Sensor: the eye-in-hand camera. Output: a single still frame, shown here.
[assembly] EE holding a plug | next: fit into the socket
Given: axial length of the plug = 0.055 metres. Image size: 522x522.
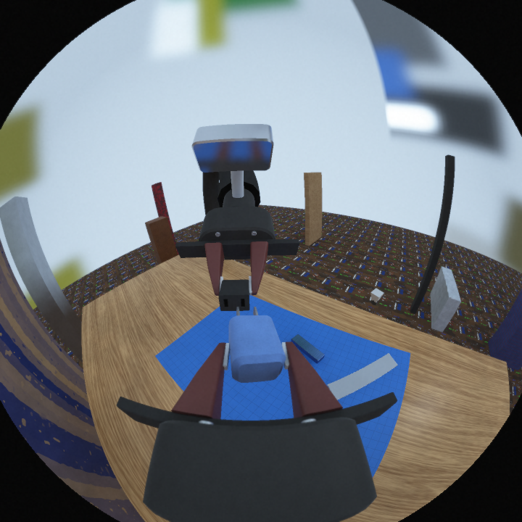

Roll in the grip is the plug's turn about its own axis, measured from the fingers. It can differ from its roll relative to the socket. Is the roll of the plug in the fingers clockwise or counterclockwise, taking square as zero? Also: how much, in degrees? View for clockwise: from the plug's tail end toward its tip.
clockwise, 7°
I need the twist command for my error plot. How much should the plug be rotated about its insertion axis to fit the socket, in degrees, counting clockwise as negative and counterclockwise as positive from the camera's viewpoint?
7°
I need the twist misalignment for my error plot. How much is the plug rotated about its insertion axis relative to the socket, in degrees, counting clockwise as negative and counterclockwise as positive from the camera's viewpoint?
-7°
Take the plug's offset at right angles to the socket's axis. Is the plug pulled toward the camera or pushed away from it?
pushed
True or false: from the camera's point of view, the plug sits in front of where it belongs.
False
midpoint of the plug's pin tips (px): (246, 309)
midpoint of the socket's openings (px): (234, 303)
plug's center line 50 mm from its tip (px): (257, 365)
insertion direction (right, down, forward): [-0.06, -0.41, 0.91]
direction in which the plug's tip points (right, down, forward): [-0.18, -0.40, 0.90]
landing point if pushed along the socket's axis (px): (246, 307)
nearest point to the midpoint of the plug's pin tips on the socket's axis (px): (234, 305)
